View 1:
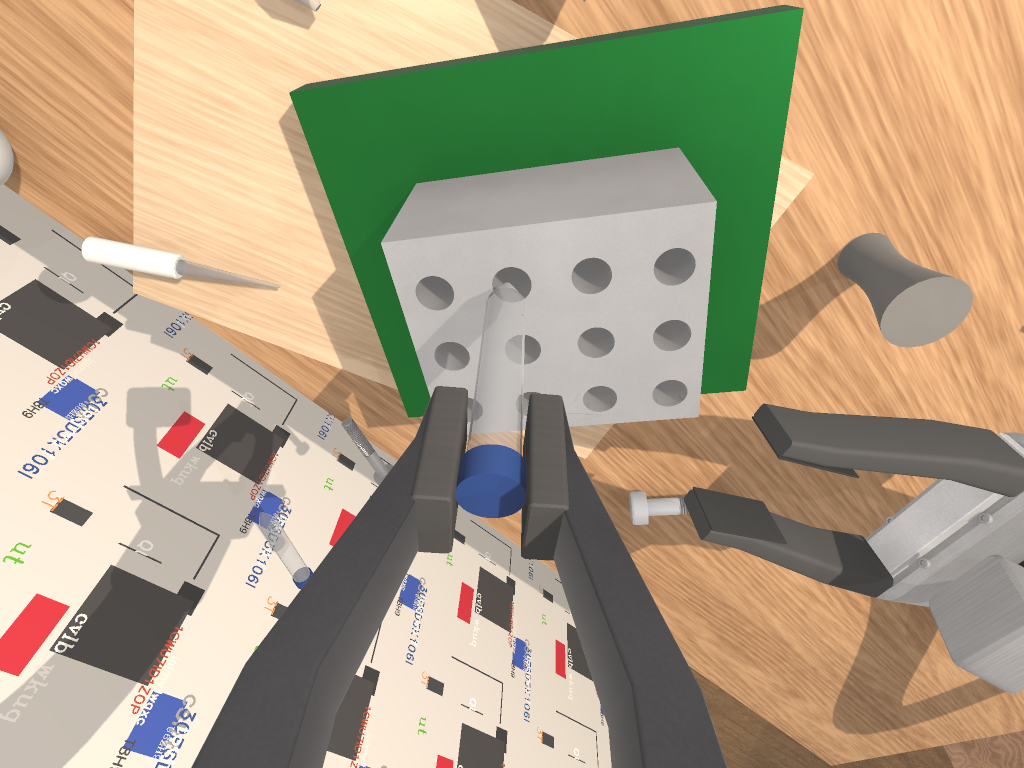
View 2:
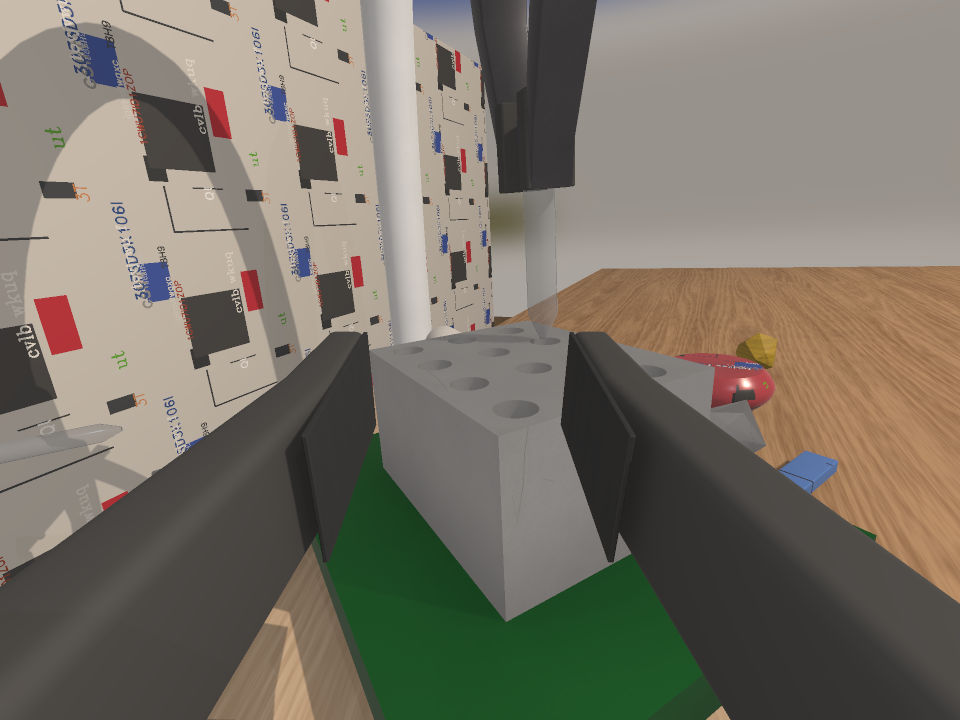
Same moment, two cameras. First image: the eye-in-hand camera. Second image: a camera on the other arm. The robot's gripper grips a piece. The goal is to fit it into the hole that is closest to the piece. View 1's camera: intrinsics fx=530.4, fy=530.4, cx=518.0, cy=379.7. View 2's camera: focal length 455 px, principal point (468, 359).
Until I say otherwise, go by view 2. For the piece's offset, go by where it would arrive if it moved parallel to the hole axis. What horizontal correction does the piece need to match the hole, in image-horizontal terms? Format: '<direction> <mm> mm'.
right 0.8 mm
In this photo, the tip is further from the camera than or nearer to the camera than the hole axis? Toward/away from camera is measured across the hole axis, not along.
Further
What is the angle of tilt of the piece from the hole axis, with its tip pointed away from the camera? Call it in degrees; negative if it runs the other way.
2
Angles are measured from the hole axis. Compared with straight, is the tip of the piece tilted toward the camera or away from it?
The tip is tilted 2° away from the camera.
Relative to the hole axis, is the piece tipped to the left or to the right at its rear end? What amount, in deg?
1 degree left
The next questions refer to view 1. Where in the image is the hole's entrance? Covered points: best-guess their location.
(511, 285)
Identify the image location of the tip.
(507, 286)
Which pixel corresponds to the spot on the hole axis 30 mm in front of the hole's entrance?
(506, 331)
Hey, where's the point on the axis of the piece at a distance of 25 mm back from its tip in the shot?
(504, 326)
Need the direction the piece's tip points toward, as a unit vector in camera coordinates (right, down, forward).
[0.02, -0.65, 0.76]
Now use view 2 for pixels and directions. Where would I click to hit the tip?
(543, 338)
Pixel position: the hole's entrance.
(545, 341)
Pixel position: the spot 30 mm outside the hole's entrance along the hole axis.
(544, 275)
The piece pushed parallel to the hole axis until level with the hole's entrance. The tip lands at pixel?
(543, 340)
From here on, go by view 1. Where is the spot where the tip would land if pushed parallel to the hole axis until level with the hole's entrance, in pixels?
(507, 285)
